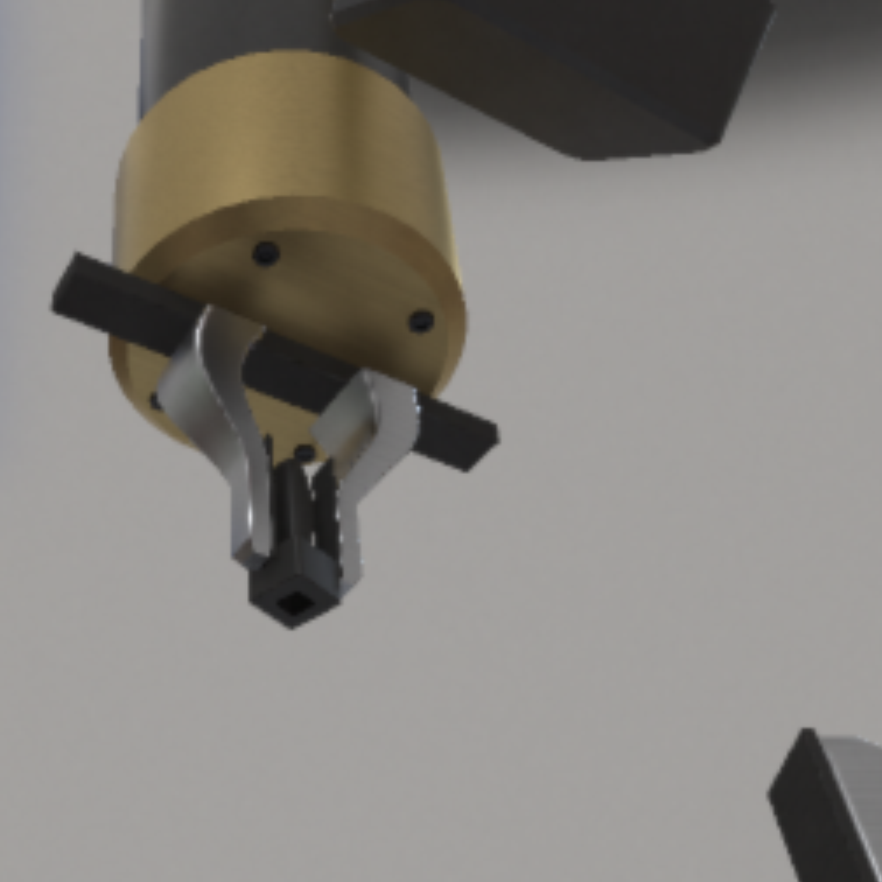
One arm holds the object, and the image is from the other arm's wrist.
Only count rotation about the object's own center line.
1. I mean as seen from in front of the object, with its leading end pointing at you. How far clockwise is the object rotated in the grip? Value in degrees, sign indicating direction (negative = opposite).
19
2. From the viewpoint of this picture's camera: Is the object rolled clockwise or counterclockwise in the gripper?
Clockwise
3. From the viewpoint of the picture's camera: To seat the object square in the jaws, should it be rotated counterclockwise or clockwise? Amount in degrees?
19° counterclockwise
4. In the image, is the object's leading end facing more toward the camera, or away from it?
Toward
